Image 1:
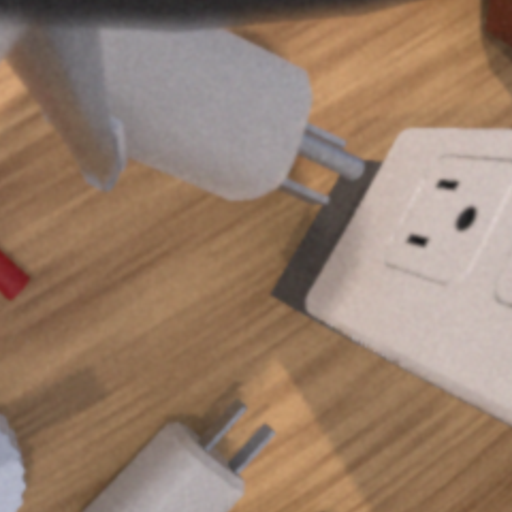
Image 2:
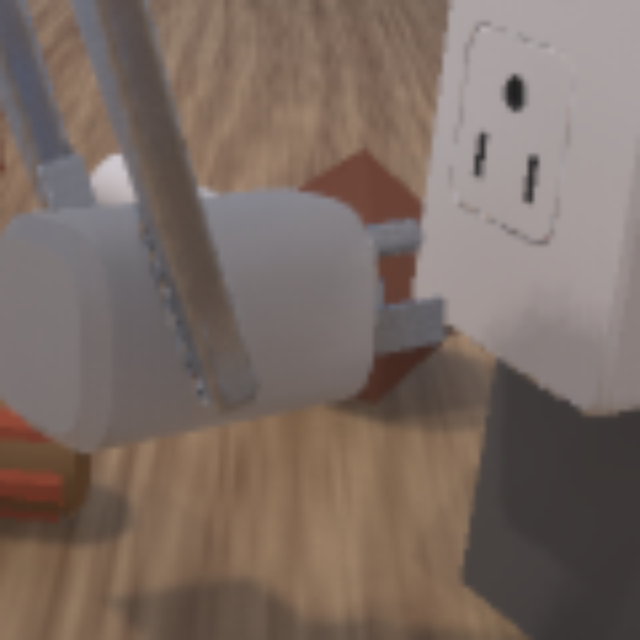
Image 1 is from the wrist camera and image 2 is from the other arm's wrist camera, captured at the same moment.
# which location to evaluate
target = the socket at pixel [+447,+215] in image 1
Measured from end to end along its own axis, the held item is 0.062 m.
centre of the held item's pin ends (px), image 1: (343, 172)
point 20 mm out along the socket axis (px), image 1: (374, 159)
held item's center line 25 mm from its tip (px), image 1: (240, 124)
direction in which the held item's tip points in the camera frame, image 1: [0.89, 0.38, 0.24]
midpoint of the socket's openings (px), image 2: (509, 132)
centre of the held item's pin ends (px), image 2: (413, 275)
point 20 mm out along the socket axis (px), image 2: (394, 138)
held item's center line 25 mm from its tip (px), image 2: (275, 298)
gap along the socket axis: 14 mm
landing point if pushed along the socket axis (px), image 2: (492, 267)
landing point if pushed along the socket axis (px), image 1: (390, 206)
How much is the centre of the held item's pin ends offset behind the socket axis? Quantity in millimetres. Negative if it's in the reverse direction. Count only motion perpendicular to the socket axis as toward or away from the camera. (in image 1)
20
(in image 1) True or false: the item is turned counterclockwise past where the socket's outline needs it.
True
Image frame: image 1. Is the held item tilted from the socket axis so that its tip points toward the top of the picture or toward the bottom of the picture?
up
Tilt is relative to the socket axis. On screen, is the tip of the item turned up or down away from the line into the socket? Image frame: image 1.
up
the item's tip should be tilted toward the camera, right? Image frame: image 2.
yes
